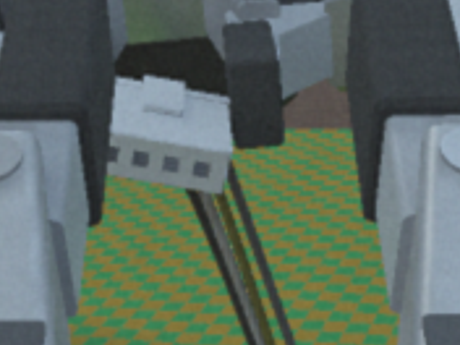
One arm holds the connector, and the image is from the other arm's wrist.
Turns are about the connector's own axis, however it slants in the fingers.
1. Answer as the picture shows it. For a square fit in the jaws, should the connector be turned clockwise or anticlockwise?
Anticlockwise
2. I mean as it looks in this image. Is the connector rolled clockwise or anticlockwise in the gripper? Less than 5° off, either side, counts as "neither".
Clockwise
